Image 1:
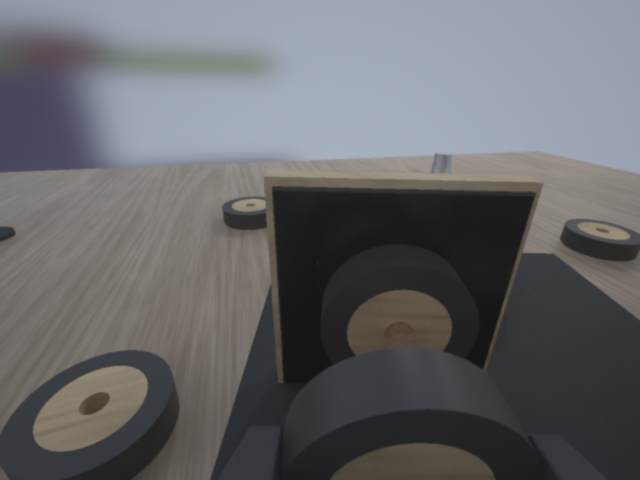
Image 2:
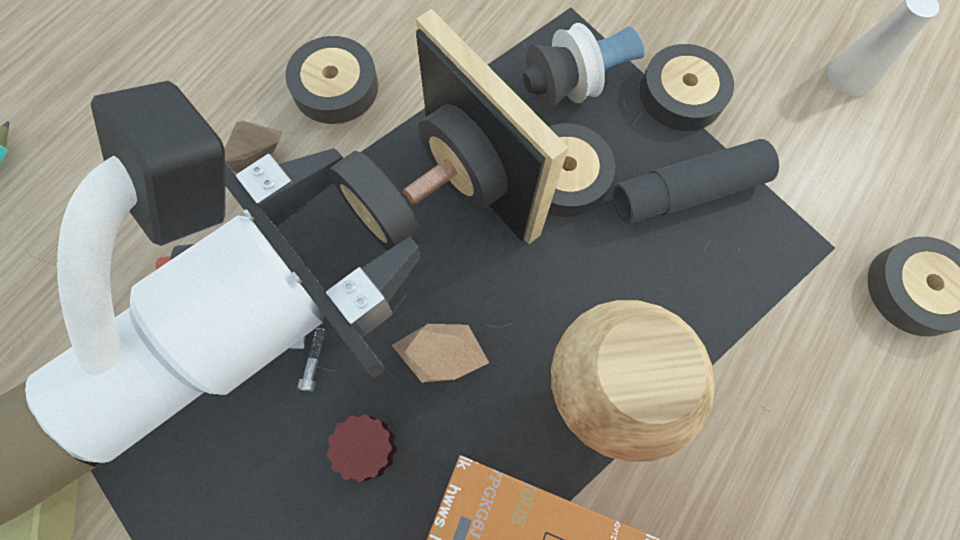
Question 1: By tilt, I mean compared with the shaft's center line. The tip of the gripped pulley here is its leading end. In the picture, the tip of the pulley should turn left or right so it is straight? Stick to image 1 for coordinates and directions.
right
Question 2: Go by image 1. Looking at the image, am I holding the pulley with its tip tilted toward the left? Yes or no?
Yes
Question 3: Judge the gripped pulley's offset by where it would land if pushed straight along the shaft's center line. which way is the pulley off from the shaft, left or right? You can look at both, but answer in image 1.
left
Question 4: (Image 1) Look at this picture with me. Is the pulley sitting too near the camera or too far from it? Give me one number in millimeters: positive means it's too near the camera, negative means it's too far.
+1.6 mm
